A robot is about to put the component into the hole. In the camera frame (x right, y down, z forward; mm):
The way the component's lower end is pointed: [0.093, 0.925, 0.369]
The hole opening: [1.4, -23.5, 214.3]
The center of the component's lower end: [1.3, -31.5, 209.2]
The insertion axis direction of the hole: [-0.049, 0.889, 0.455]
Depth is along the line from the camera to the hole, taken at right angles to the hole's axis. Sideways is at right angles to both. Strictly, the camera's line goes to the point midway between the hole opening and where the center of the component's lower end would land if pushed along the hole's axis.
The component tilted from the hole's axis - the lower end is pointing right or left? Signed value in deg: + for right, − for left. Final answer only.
8.3
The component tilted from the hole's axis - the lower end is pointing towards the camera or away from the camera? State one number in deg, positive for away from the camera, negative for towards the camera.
-5.2
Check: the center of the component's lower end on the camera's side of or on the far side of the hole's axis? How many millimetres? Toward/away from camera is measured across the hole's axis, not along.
camera's side, 1 mm
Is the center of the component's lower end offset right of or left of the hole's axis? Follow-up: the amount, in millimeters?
left, 1 mm
